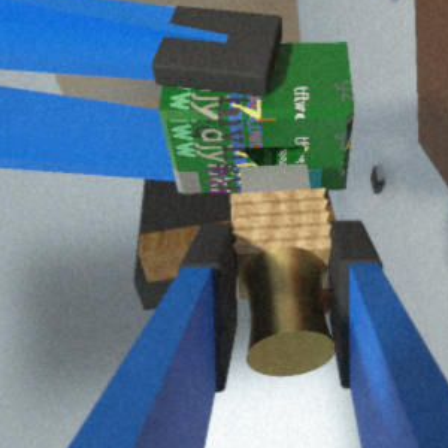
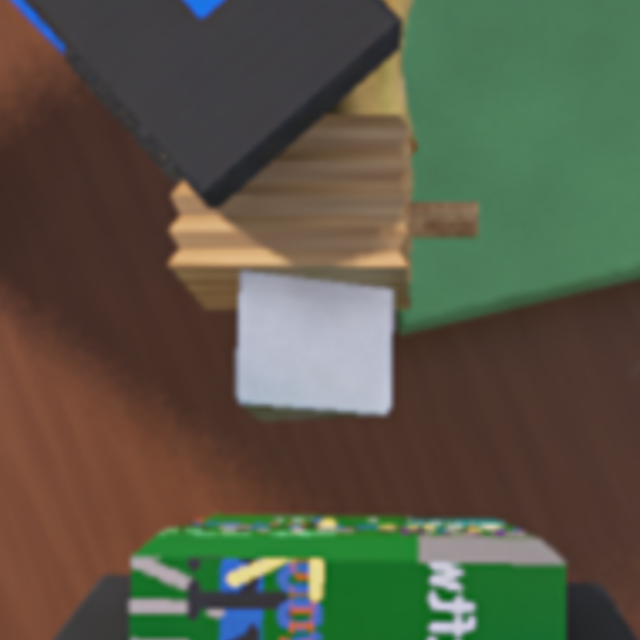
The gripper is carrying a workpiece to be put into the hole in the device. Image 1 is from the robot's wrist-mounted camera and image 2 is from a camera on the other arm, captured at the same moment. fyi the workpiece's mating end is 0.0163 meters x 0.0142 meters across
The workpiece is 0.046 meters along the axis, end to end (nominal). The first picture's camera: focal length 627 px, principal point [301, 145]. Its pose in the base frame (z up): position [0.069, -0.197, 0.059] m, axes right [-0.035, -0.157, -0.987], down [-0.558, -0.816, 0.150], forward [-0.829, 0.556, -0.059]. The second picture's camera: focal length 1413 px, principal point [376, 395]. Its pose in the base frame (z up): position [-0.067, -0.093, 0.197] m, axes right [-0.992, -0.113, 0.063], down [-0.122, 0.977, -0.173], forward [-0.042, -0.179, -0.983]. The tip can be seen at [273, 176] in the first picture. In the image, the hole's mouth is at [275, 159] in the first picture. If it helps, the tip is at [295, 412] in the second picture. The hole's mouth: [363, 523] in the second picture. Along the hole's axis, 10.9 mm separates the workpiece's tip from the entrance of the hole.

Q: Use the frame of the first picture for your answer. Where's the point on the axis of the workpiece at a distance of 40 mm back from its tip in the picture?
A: [288, 329]
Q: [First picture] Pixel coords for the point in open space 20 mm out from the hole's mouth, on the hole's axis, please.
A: [275, 222]
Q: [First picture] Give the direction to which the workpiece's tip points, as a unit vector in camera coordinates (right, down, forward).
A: [-0.11, -0.76, 0.64]
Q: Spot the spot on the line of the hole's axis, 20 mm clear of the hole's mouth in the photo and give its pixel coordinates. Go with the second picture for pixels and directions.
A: [367, 323]
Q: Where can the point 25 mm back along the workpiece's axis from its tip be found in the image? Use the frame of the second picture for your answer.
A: [301, 168]
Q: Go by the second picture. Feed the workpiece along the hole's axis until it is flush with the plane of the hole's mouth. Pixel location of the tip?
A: [293, 522]
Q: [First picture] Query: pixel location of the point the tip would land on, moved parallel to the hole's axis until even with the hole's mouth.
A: [273, 143]
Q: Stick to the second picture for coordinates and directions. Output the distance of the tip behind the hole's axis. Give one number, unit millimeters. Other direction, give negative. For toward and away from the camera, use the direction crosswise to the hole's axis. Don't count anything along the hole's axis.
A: 0
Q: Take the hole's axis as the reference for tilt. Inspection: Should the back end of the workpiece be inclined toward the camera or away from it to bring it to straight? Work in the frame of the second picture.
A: The back end should be inclined 5° toward the camera.
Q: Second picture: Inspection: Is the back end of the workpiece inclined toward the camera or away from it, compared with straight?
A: The back end is inclined 5° away from the camera.
